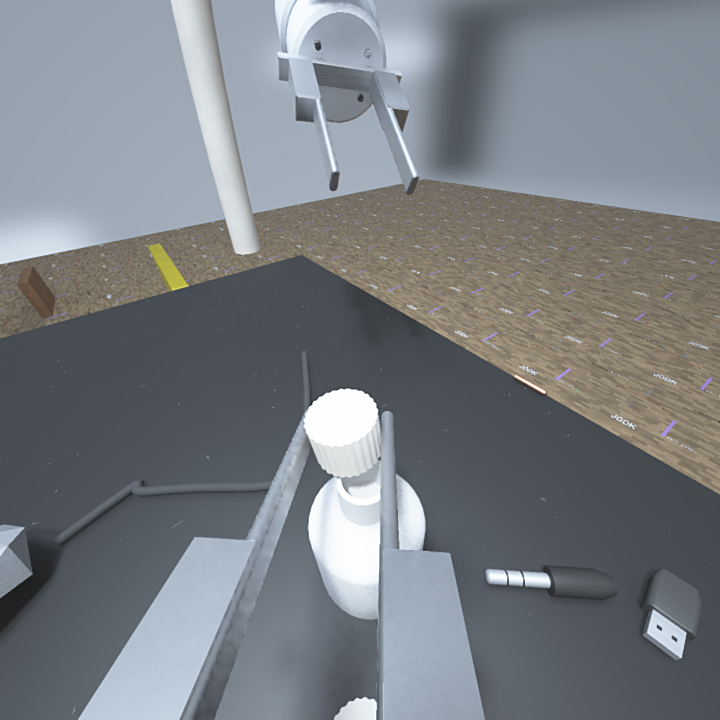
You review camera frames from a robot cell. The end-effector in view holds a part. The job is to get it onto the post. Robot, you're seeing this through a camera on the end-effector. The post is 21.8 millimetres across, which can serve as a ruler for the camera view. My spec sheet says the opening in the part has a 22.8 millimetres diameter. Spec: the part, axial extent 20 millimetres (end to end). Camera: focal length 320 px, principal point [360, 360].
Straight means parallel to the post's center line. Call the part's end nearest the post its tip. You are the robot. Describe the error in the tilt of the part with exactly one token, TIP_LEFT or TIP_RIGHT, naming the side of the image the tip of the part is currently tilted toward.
TIP_RIGHT
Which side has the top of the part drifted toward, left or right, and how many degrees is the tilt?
Left, 5.5°
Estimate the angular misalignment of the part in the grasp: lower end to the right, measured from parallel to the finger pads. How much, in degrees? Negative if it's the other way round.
7.0
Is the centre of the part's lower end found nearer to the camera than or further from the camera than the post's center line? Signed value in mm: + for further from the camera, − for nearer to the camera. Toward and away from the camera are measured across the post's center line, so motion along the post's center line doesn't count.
11
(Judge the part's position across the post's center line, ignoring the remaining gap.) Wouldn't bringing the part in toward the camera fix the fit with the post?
Yes
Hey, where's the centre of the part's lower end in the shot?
[349, 446]
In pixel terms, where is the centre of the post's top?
[363, 478]
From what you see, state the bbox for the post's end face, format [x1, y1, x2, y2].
[337, 456, 389, 503]
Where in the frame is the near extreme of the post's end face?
[366, 503]
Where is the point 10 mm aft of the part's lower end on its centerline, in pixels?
[345, 431]
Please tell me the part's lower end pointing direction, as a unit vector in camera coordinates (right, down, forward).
[0.15, 0.77, 0.62]
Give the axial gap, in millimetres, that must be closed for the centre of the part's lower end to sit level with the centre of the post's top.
7 mm
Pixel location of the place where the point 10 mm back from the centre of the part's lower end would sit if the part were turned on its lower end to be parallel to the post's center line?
[347, 431]
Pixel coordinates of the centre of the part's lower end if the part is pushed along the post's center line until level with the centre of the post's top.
[350, 456]
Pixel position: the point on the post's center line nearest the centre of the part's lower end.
[362, 468]
